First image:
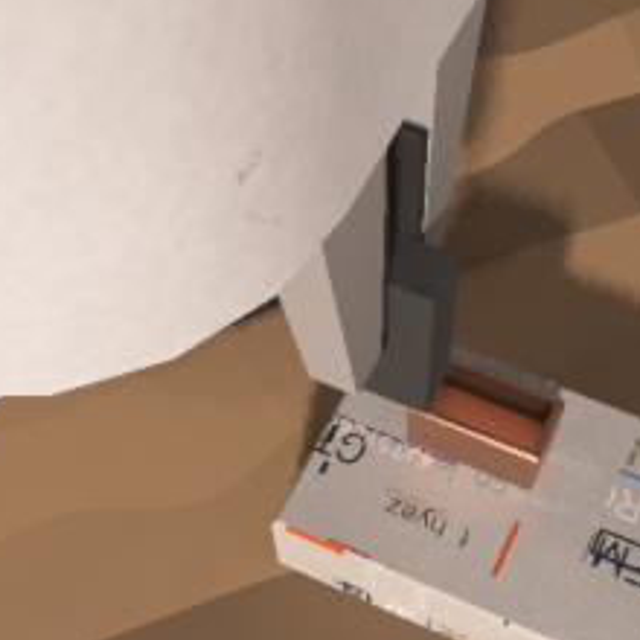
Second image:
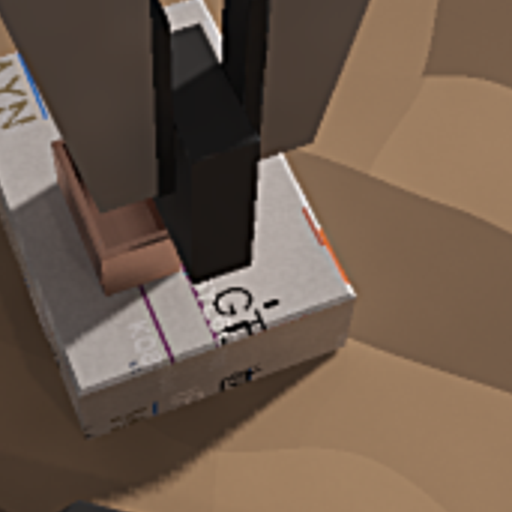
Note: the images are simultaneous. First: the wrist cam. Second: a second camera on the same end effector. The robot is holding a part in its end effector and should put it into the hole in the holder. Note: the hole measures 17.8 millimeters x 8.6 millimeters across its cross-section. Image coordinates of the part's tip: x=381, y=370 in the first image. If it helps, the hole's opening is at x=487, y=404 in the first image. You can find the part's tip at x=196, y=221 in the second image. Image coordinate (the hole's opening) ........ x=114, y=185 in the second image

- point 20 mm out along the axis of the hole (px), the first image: x=500, y=326
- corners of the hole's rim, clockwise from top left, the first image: x=443, y=359, x=555, y=403, x=533, y=450, x=419, y=404
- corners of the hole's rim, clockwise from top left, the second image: x=62, y=144, x=121, y=125, x=168, y=228, x=106, y=249
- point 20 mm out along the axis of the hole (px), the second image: x=104, y=92
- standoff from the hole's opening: 8.4 mm
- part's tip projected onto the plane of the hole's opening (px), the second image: x=196, y=256
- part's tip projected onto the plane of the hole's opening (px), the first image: x=381, y=401
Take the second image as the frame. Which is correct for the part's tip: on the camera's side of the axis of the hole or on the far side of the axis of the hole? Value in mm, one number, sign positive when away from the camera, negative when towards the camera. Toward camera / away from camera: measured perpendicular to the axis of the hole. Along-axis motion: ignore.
-11.5
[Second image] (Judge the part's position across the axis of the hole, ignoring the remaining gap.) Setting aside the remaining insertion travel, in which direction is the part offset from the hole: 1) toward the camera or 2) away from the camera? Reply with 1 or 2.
1
